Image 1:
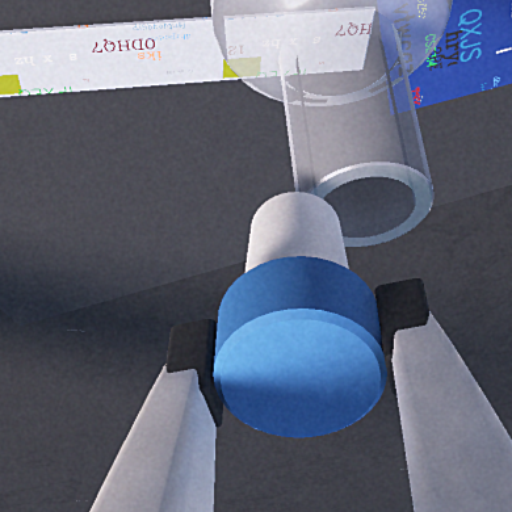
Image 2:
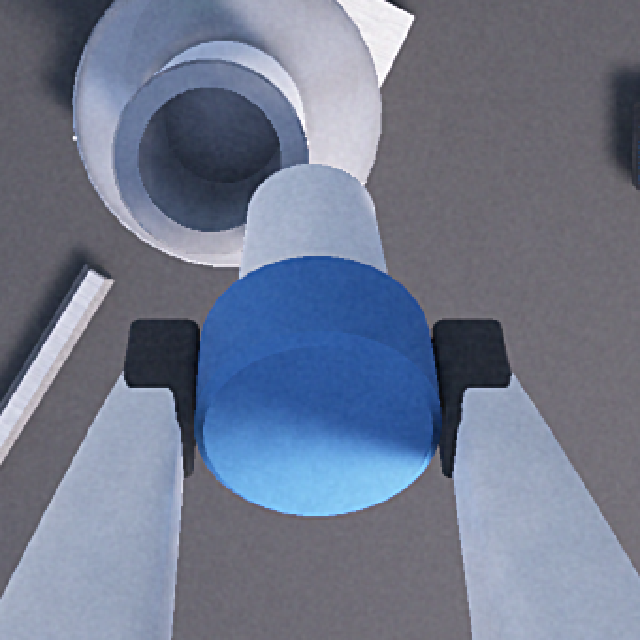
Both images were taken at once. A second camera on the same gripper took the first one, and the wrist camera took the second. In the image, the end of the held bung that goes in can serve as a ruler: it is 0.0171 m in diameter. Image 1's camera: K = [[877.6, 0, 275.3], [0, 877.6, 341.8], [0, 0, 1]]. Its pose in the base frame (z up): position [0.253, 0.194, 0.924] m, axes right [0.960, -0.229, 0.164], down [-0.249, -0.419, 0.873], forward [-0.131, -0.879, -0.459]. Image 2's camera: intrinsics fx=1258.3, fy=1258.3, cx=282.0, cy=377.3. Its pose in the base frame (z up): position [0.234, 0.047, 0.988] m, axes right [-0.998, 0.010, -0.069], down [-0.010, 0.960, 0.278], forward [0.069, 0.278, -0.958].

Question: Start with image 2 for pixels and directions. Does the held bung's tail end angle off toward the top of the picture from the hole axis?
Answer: No

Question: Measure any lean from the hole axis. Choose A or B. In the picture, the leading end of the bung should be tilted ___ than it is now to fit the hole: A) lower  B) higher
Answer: A

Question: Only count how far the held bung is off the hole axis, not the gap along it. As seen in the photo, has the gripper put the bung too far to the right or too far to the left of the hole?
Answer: It has put it too far to the right.

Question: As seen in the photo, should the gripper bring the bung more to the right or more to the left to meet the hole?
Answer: It should bring it more to the left.

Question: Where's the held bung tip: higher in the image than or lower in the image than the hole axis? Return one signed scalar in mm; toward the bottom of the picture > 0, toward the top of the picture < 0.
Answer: 6.1

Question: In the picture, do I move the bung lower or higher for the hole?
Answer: Move it higher in the picture.

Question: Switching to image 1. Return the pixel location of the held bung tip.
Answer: (295, 230)

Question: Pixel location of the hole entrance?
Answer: (366, 208)

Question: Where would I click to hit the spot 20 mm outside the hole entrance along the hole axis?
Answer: (383, 305)

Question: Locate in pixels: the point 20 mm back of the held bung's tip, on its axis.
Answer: (297, 302)

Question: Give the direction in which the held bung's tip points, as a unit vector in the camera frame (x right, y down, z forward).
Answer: [0.00, -0.64, 0.77]

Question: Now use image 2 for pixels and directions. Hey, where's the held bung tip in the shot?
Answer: (311, 219)

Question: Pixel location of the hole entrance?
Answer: (210, 160)

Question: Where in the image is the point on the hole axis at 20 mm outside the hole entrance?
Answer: (199, 188)

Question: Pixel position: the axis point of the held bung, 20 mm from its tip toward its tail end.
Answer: (314, 321)

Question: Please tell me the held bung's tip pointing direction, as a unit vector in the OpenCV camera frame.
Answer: [0.00, -0.64, 0.77]

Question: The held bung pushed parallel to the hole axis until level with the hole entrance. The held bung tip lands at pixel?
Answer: (310, 210)

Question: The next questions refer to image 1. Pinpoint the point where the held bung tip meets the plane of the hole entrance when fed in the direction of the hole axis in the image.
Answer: (292, 203)
